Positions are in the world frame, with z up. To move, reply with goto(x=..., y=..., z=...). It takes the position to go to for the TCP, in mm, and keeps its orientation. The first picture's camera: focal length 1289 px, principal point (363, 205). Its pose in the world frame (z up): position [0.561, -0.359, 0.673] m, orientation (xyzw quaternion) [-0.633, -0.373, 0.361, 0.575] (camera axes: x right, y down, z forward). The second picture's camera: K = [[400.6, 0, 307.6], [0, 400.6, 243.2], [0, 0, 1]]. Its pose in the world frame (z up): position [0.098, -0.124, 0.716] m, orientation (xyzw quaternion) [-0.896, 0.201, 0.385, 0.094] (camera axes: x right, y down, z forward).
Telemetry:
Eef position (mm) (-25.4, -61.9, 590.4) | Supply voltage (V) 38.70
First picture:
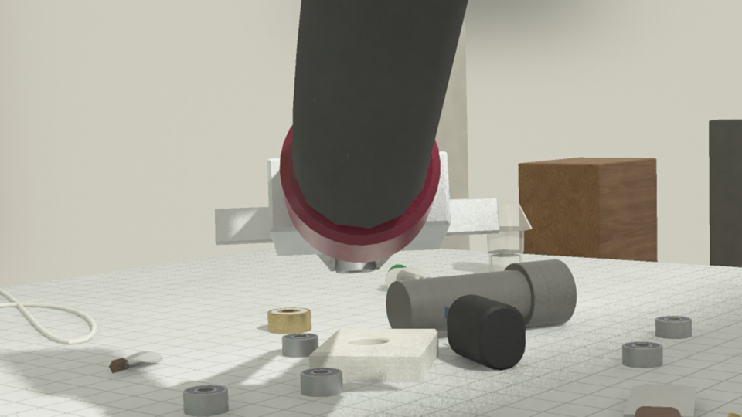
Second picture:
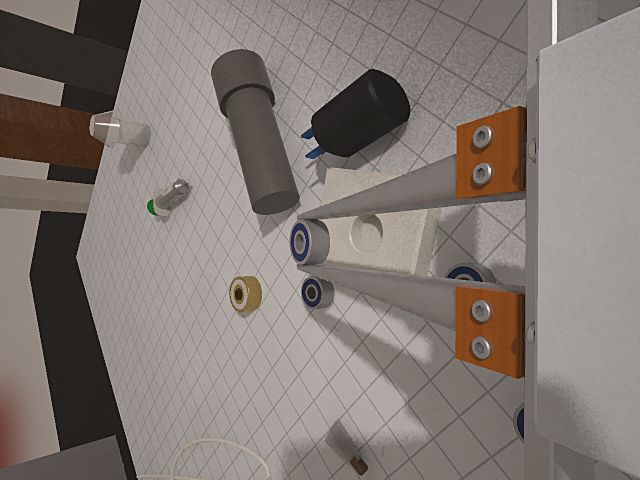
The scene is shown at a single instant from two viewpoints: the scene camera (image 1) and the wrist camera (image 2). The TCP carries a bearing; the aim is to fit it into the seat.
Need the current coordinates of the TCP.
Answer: (-25.4, -61.9, 590.4)

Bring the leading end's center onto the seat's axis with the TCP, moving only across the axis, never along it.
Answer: goto(x=-24.7, y=-56.3, z=590.4)

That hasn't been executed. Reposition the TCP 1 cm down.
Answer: goto(x=-25.4, y=-61.9, z=580.4)
